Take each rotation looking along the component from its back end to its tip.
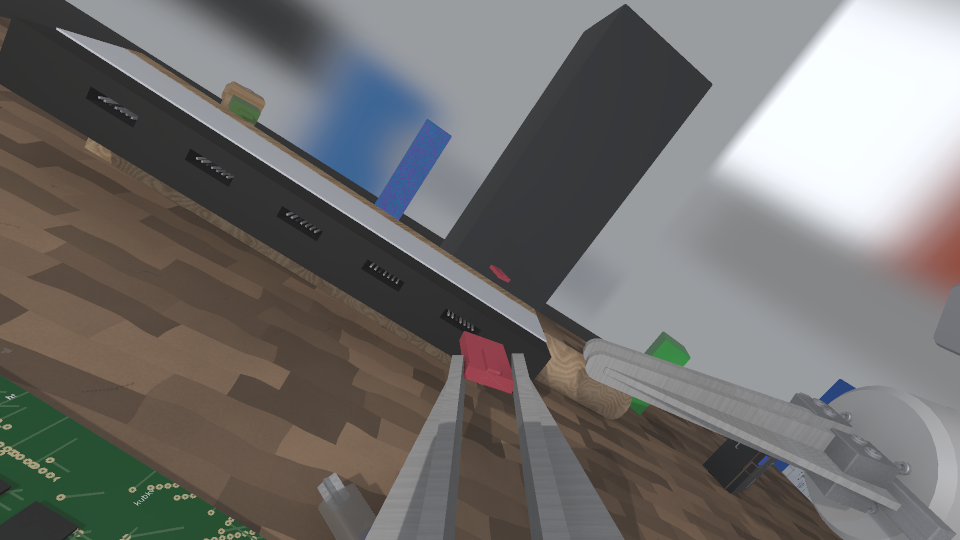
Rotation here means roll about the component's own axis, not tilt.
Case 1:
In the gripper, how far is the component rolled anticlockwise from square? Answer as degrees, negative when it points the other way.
-26.7
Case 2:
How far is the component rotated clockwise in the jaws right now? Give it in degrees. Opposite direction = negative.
26.7
